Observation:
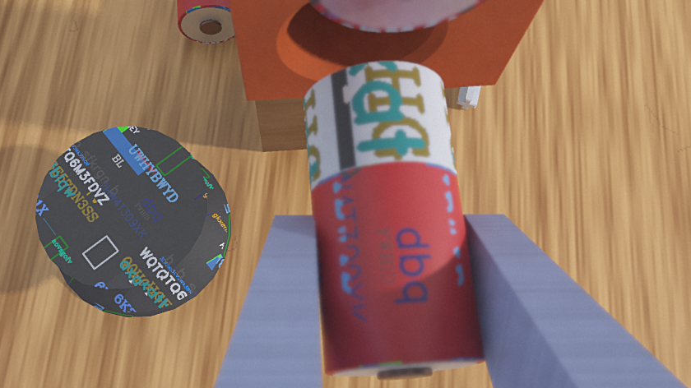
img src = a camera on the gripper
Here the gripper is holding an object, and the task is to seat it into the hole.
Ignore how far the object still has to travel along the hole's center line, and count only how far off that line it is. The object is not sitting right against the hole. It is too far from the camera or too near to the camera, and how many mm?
Too far from the camera, by 1 mm.

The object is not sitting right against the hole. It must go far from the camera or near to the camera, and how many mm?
Near to the camera, by 1 mm.

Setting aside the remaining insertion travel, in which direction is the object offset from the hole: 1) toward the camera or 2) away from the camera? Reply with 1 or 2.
2

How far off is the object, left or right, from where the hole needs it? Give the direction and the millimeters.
1 mm right

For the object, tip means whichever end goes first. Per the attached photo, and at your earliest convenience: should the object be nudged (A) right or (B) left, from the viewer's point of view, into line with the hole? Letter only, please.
B
